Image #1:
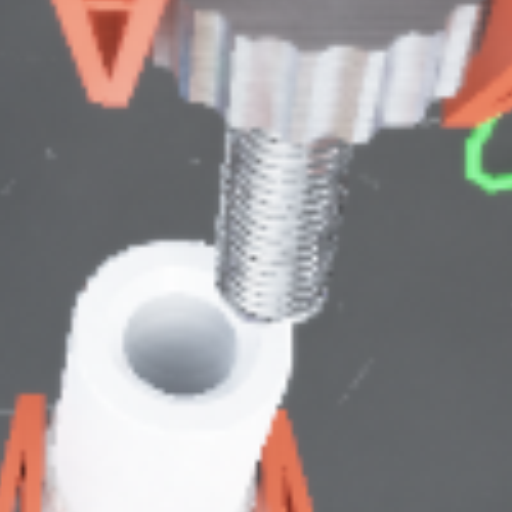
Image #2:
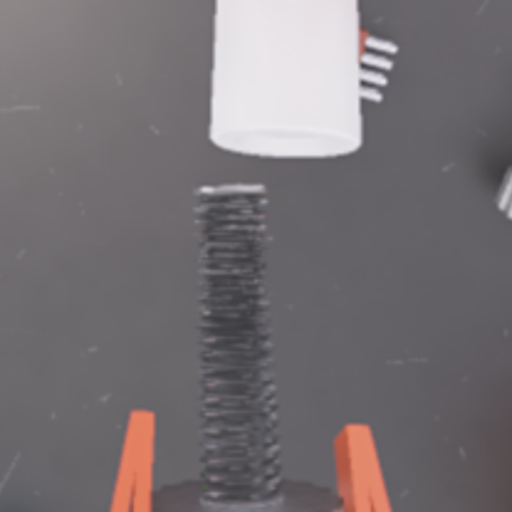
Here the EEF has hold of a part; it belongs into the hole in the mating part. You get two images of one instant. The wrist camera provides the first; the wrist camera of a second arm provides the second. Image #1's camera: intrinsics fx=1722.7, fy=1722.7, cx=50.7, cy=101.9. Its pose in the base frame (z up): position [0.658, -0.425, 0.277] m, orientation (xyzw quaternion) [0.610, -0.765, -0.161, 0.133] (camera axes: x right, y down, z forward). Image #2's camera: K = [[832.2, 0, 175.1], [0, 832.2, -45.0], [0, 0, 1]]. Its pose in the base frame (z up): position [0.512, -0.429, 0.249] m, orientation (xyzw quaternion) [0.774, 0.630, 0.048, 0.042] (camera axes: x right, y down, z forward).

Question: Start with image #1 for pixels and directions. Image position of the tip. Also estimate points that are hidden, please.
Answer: [270, 281]
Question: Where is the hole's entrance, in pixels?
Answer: [182, 334]
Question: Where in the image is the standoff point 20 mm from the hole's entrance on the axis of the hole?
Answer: [207, 234]
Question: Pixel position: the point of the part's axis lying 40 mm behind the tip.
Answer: [306, 27]
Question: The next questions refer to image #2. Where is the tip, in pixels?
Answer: [229, 187]
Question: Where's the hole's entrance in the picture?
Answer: [284, 143]
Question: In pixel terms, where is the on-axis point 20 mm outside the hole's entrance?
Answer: [283, 277]
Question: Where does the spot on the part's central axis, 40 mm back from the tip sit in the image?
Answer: [241, 479]
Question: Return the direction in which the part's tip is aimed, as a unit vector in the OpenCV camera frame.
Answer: [-0.02, -0.94, 0.35]
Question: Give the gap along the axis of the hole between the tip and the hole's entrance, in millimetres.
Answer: 7 mm
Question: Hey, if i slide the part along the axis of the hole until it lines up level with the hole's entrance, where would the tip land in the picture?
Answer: [231, 142]
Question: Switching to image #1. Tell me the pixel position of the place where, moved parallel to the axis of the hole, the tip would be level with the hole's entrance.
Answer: [259, 314]
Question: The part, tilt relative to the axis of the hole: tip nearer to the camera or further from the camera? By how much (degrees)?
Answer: nearer, 1°
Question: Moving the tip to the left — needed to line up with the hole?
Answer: yes
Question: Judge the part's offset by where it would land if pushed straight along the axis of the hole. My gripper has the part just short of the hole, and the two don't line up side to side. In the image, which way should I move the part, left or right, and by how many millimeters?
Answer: Left, 7 mm
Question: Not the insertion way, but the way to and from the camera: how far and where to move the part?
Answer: 5 mm closer to the camera
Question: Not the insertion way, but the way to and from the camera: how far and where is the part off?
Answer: 5 mm too far from the camera
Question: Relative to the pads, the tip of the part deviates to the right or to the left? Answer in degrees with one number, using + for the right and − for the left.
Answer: 5
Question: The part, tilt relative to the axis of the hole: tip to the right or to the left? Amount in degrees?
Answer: right, 5°
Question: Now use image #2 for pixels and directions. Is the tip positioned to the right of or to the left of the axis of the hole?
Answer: left
